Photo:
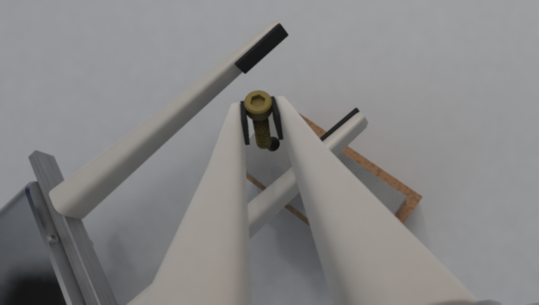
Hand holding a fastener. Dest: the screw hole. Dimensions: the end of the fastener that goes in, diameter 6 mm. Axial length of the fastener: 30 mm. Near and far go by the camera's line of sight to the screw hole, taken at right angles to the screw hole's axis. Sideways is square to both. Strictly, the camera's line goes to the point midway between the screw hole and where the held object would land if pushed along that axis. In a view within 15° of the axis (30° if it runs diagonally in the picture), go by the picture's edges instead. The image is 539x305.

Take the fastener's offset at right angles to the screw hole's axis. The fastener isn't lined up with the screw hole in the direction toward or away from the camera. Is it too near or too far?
Too near

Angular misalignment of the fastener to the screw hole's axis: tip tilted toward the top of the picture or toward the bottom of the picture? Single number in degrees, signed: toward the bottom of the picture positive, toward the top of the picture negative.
22

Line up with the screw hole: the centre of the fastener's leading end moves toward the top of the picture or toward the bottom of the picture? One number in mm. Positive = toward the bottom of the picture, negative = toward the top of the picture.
-1.3

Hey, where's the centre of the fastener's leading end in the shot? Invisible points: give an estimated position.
(263, 142)

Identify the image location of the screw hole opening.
(272, 144)

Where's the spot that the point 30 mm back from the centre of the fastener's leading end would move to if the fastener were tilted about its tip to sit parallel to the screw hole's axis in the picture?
(239, 129)

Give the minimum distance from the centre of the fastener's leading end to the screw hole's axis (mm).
1.8 mm
